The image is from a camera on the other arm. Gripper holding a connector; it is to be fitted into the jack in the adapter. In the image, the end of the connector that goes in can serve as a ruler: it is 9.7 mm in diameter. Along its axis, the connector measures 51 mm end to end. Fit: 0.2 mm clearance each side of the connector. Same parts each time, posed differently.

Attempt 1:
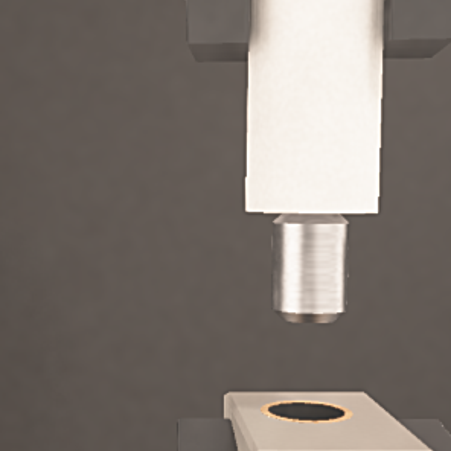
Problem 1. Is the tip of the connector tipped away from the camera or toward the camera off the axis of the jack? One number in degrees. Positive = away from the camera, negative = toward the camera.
0.0

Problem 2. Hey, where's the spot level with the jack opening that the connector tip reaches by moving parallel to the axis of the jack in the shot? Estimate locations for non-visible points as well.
(306, 411)

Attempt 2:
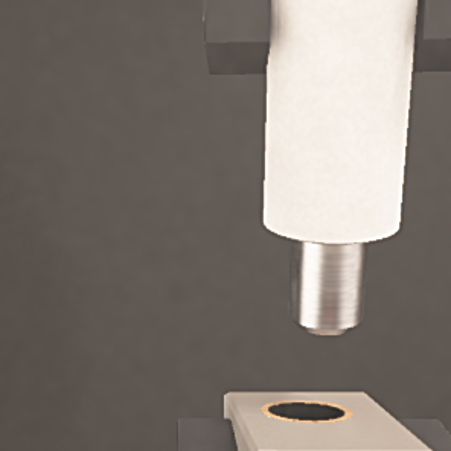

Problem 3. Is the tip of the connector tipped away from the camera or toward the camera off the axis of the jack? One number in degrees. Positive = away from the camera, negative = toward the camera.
+14.9

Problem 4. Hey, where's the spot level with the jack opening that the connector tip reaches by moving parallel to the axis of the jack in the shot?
(322, 409)

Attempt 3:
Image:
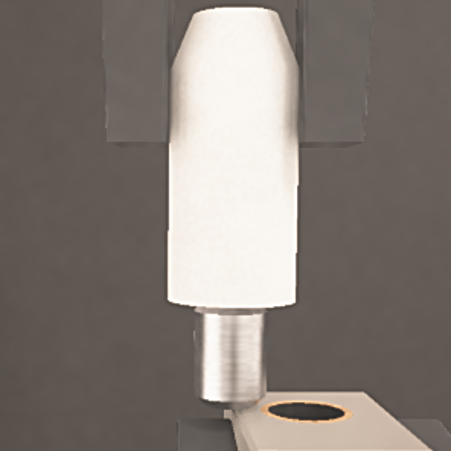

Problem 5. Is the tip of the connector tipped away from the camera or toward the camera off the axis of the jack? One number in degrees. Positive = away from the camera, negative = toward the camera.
0.0

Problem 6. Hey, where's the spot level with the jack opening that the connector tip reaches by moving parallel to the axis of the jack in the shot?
(229, 407)

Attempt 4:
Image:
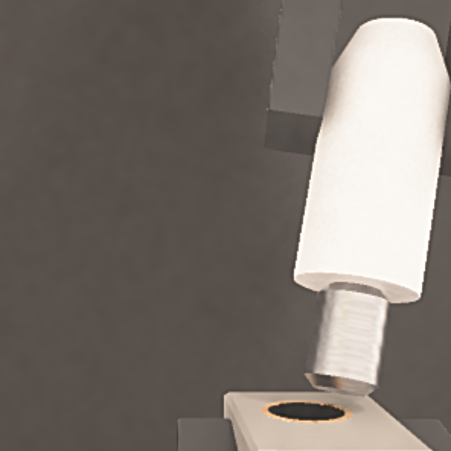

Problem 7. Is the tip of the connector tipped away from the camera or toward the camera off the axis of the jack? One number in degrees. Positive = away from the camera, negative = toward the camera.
-17.2

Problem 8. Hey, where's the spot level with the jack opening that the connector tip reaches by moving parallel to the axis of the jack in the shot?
(338, 410)

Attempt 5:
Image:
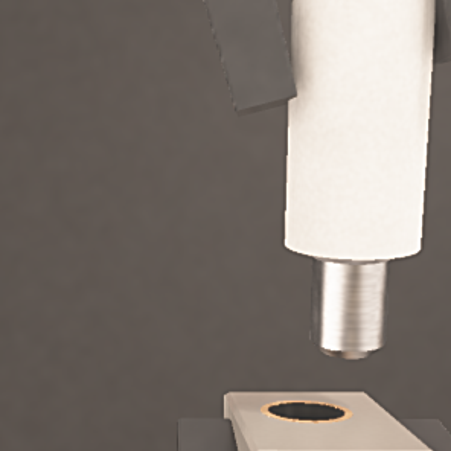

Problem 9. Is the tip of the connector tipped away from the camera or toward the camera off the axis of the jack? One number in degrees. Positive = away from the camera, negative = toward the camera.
+8.3

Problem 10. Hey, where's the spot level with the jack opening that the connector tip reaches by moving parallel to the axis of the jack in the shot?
(345, 411)

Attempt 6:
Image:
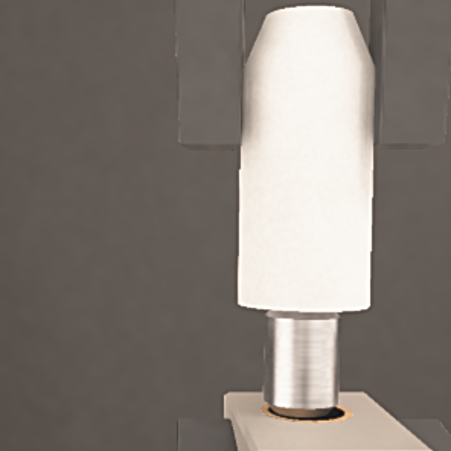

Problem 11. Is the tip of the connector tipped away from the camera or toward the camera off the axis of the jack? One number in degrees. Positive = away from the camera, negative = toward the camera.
-1.5

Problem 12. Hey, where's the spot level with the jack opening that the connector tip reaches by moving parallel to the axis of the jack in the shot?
(300, 413)

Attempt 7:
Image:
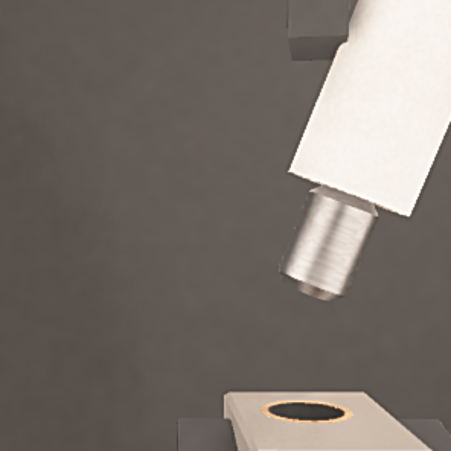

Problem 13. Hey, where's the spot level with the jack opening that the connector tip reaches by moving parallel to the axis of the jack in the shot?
(304, 404)

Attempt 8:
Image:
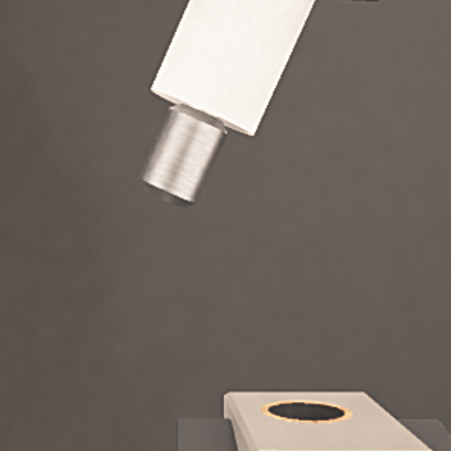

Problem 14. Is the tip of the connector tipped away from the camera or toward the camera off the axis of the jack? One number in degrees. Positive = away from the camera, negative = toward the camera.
+0.3

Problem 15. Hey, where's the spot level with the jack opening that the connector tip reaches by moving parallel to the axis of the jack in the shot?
(162, 378)
